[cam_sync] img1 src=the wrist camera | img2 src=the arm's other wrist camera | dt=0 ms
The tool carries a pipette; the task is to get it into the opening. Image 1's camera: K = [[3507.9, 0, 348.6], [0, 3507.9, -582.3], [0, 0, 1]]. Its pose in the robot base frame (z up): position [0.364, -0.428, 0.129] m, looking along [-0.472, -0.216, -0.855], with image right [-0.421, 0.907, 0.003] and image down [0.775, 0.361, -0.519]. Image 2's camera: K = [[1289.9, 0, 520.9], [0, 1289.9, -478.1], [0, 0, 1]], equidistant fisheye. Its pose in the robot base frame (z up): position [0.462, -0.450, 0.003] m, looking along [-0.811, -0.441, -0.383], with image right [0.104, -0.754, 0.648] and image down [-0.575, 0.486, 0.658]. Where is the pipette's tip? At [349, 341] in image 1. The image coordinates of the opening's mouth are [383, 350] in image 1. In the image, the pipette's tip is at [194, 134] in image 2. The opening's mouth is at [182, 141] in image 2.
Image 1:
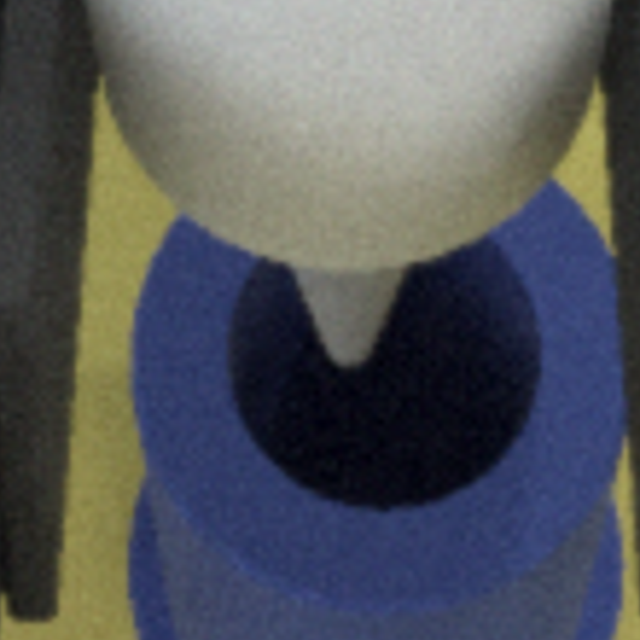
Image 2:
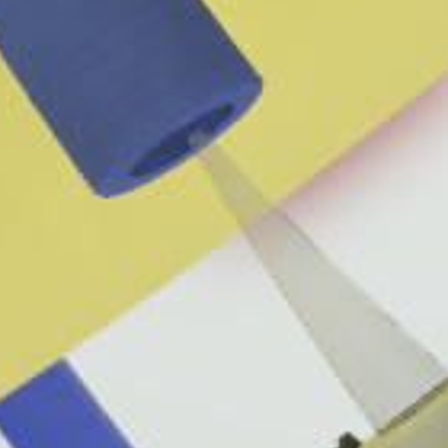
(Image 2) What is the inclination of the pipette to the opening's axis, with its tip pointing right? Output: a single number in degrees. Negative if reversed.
0

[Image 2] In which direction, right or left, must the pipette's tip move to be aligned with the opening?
left

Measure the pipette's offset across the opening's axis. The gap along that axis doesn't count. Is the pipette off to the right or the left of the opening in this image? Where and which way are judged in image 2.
The right
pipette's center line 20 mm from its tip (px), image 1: [349, 191]
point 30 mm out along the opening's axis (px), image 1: [393, 110]
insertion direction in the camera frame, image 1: [0.00, 0.52, 0.85]
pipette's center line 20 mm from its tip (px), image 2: [311, 283]
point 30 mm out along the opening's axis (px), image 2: [360, 364]
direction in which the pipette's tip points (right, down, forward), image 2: [-0.65, -0.66, 0.38]
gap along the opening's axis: 0.0002 m
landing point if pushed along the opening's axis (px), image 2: [193, 133]
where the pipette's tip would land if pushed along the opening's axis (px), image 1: [349, 342]
